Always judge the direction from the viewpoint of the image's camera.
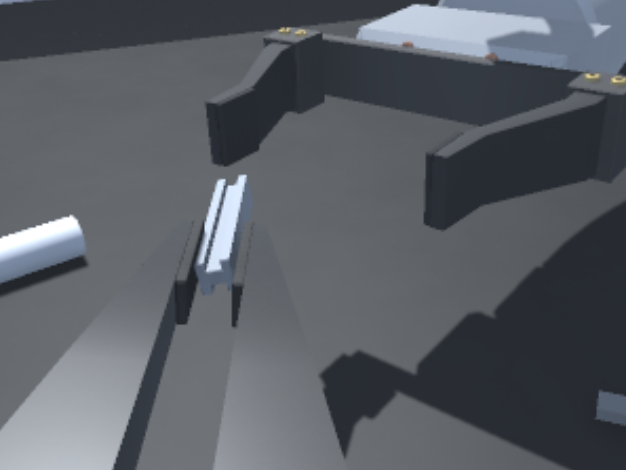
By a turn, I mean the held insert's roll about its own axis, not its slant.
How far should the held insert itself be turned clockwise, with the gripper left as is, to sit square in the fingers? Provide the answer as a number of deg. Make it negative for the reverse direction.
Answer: +15
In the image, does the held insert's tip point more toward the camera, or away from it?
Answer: away
